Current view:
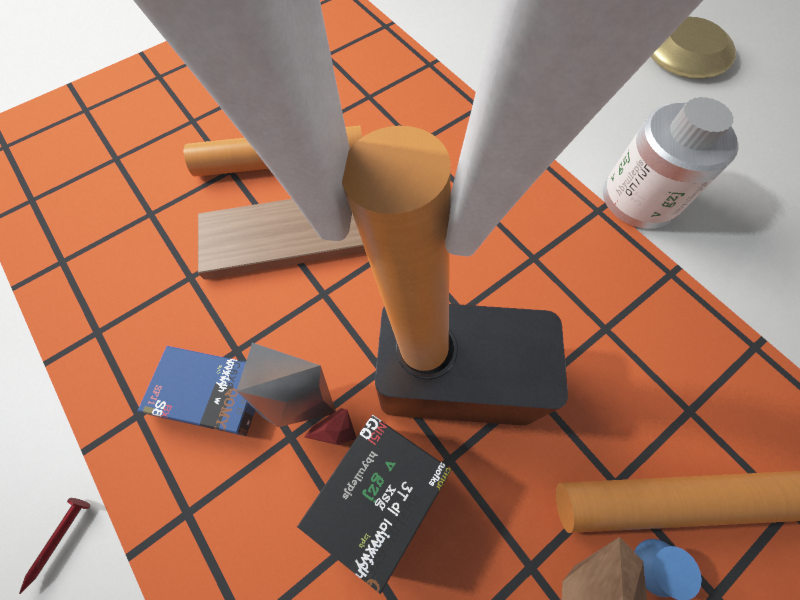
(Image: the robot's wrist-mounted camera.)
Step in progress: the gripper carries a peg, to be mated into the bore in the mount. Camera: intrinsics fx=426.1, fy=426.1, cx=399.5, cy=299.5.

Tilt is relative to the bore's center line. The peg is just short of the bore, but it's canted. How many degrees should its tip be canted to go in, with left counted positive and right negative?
+5°

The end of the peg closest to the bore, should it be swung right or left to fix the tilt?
It should be swung left.

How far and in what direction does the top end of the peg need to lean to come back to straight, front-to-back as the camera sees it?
2° away from the camera

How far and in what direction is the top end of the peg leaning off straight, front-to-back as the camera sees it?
2° toward the camera

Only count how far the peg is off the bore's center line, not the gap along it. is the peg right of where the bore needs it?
no

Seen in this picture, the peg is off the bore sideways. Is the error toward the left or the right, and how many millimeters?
Toward the left, 1.1 mm
